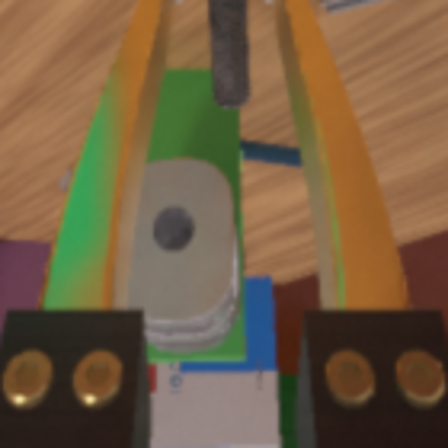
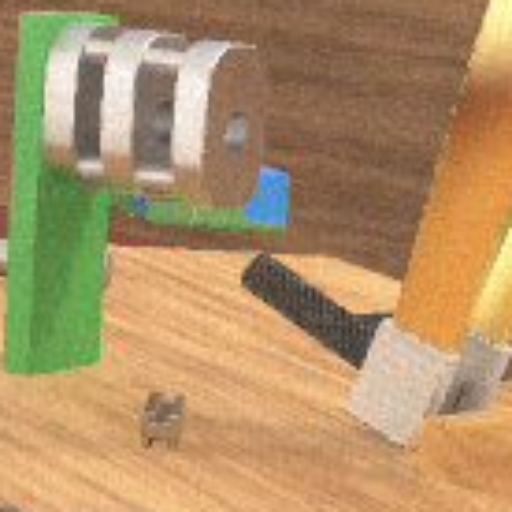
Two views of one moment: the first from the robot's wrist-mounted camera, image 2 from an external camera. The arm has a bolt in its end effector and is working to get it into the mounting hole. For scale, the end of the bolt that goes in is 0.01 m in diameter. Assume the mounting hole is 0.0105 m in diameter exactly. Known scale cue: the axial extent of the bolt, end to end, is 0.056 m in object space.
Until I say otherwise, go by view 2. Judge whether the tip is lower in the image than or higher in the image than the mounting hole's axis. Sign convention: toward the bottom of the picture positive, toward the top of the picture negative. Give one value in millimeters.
28.6
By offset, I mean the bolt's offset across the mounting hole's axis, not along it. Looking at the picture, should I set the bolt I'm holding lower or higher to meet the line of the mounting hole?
higher
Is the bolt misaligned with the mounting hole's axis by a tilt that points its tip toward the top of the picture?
Yes
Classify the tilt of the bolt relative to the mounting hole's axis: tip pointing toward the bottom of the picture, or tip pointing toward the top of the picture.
Up
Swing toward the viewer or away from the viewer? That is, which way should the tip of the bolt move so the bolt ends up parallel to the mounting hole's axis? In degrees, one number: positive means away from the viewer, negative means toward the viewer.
2
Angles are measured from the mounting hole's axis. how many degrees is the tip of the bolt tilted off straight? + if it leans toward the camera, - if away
+2°
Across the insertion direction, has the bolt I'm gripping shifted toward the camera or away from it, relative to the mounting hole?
It has shifted toward the camera.
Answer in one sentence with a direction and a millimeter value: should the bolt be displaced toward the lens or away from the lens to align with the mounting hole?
It should be displaced 12.4 mm away from the lens.
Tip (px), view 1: [231, 96]
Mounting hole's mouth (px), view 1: [173, 228]
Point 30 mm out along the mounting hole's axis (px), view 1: [160, 189]
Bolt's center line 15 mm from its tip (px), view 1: [229, 49]
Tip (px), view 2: [253, 268]
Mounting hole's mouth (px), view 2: [236, 134]
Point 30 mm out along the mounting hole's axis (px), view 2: [355, 153]
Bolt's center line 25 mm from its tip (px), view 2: [340, 331]
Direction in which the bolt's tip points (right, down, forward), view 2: [-0.80, -0.58, 0.13]
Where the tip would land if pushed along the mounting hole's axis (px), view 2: [194, 257]
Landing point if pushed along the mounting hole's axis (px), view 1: [234, 118]
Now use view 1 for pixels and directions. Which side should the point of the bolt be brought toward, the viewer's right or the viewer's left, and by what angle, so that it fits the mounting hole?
The viewer's right, 5°
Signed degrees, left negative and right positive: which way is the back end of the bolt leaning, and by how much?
+5°
